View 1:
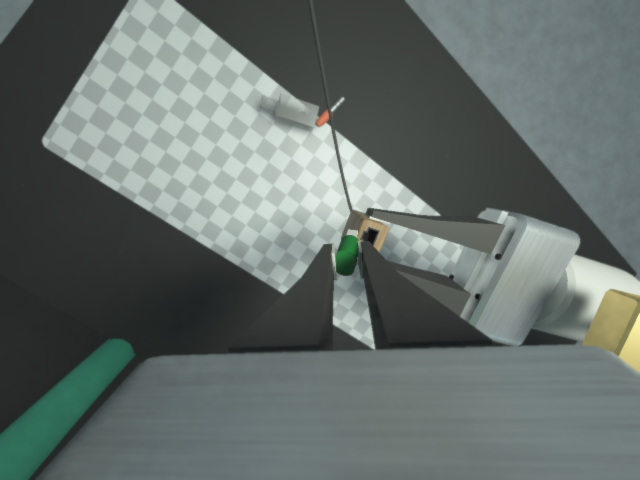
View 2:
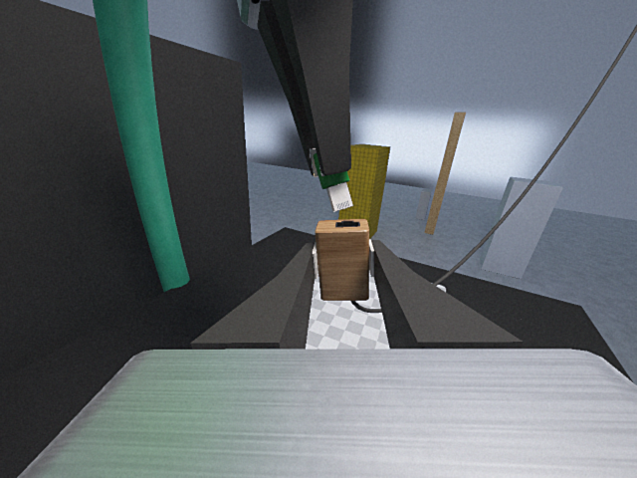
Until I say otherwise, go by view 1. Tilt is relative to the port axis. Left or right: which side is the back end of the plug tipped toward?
Left

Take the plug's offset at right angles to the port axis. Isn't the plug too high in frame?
Yes

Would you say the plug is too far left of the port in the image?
Yes

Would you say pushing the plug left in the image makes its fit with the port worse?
Yes

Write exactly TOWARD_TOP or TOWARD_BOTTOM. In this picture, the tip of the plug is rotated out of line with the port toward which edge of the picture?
TOWARD_TOP

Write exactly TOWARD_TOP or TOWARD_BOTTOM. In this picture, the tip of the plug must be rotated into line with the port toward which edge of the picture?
TOWARD_BOTTOM

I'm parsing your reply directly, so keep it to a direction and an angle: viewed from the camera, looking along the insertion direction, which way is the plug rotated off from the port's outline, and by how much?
counterclockwise 18°

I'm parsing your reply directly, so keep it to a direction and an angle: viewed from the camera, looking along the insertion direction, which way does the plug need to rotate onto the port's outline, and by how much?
clockwise 18°
